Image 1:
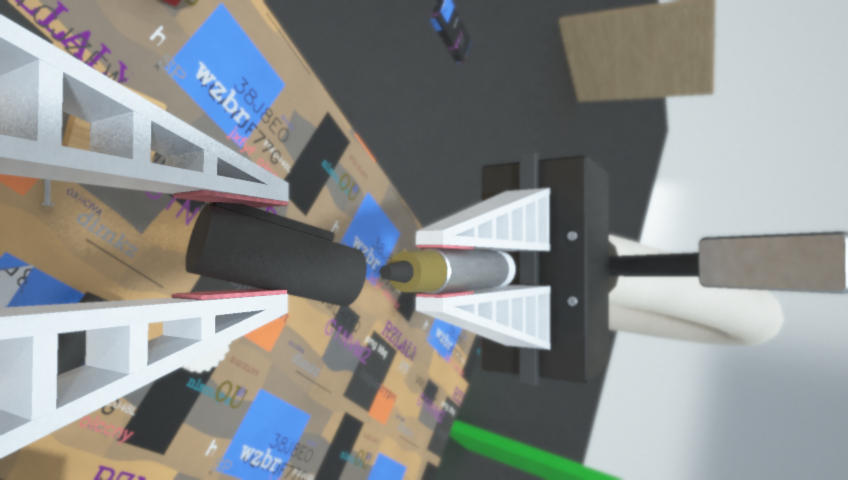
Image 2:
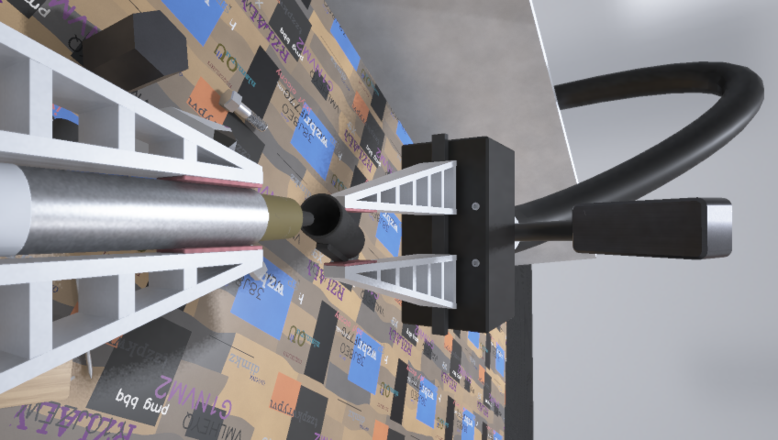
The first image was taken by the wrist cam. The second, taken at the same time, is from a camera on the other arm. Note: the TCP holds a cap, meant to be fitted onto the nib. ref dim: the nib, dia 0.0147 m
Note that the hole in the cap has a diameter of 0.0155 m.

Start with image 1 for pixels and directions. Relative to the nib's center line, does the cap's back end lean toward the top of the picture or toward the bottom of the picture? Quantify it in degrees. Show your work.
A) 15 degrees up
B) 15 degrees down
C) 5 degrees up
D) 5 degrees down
Leading end at (350, 277)
30 mm back along its center line: (252, 252)
If it were straight, that would be at (273, 280)
The difference has a component of 30.3 px toward the top of the picture
At about 3.97 px/mm, that's 30.3 / 3.97 = 7.6 mm
Its back end leans asin(7.6 / 30) = 15° that way, so its leading end points toward the bottom of the picture
Answer: A
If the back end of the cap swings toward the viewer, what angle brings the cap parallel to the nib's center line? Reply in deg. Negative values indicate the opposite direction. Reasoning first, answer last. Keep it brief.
If it were straight, the cap would be seen about 39° from end-on
It's seen about 61° from end-on
Its back end leans 61 - 39 = 22° away from the viewer, so its leading end points toward the viewer
Answer: 22
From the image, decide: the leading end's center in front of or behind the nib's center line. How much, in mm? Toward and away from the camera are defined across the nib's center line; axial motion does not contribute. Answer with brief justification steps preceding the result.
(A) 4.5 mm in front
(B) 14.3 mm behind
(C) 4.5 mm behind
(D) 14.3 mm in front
Image 1: leading end at (350, 277), nib at (385, 272)
Image 2: leading end at (319, 215), nib at (309, 218)
Let g be the gap along the axis, d the offset away from image 1's camera, and s the offset downward in image 1
s ≈ 1.3 mm
In image 1 it looks 10.2 mm out along the axis: 0.57 g + 0.82 d - 0.01 s = 10.2
In image 2 it looks 3.9 mm out along the axis: 0.64 g - 0.76 d + 0.01 s = 3.9
Solving: g = 11.4 mm, d = 4.5 mm
Answer: C
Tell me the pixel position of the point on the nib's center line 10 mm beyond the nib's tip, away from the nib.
(365, 272)
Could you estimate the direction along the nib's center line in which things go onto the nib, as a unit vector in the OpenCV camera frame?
[0.51, 0.02, 0.86]
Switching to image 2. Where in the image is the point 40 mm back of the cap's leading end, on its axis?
(344, 239)
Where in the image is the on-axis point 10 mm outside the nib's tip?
(327, 219)
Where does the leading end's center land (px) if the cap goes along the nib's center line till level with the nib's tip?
(299, 214)
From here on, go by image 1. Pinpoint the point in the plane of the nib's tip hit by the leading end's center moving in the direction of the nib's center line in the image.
(373, 276)
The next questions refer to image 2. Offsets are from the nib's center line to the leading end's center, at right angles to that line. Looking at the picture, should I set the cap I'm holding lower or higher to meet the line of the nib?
lower
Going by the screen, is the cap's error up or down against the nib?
The error is up on the screen.
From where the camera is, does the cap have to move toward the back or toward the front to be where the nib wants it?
front
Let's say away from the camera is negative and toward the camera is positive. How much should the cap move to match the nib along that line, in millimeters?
+4.5 mm
